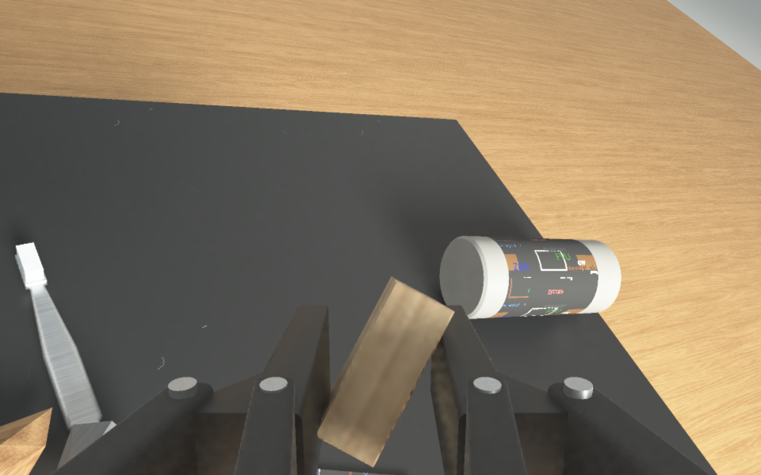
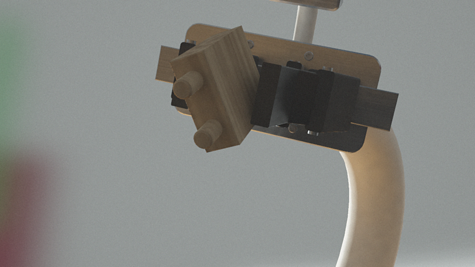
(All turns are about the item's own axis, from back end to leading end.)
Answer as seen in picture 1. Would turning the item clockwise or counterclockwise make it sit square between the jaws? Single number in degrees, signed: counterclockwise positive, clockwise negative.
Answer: 28
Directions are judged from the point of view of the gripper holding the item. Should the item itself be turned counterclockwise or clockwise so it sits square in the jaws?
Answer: Counterclockwise
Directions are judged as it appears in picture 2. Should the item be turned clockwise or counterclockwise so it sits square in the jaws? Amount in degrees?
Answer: 28° clockwise
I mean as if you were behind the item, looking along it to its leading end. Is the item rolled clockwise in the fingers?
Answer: Yes
